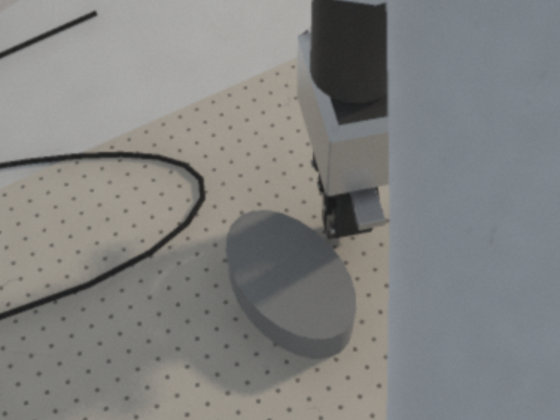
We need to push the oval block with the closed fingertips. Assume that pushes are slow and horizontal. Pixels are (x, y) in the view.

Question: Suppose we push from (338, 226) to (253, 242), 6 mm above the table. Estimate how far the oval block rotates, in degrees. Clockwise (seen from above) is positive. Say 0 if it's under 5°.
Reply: -32

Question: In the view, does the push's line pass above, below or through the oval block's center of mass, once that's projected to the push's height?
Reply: Above it

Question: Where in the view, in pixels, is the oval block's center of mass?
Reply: (289, 283)

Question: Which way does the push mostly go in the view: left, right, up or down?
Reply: left
